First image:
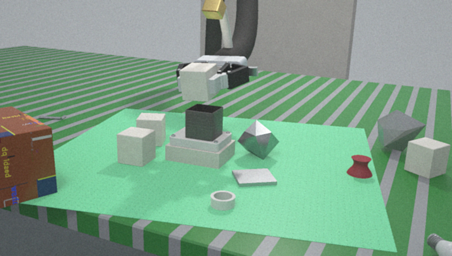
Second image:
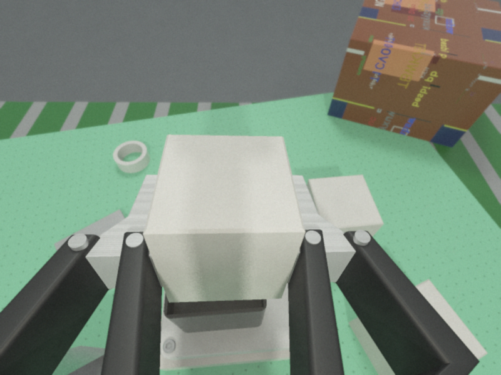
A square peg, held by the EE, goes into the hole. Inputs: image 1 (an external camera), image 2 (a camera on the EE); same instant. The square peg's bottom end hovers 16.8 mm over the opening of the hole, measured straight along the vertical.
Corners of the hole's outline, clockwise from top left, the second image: (174, 227), (255, 221), (263, 307), (166, 314)
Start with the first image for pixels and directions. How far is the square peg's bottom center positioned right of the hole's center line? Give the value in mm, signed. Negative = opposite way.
-5
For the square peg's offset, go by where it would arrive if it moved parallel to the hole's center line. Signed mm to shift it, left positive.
-5 mm
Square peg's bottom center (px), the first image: (201, 96)
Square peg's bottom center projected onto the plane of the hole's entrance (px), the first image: (201, 107)
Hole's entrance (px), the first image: (204, 108)
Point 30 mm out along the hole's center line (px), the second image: (208, 236)
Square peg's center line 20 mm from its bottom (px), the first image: (199, 83)
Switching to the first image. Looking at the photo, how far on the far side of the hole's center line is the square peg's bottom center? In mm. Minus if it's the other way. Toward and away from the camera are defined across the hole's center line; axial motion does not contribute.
4
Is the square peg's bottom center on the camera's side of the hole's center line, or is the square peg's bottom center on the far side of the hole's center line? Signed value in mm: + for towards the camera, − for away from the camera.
-4
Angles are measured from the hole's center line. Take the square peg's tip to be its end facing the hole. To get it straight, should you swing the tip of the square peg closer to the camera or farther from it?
closer
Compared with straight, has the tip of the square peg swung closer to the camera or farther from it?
farther
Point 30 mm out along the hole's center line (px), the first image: (204, 88)
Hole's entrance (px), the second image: (215, 263)
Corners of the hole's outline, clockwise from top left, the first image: (185, 109), (197, 103), (222, 106), (212, 113)
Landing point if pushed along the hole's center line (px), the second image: (228, 265)
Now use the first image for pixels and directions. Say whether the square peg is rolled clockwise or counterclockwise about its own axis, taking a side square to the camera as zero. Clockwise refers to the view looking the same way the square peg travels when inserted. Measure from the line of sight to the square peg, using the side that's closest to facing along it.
Clockwise
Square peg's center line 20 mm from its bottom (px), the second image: (226, 223)
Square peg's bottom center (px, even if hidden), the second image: (226, 252)
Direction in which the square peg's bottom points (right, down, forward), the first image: [0.08, 0.91, 0.41]
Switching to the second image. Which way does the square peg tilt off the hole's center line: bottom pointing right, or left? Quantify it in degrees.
Left, 5 degrees
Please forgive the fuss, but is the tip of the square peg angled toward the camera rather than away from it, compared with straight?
Yes
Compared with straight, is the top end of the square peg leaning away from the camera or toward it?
Away
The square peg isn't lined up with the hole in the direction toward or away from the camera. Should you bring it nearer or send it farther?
Farther
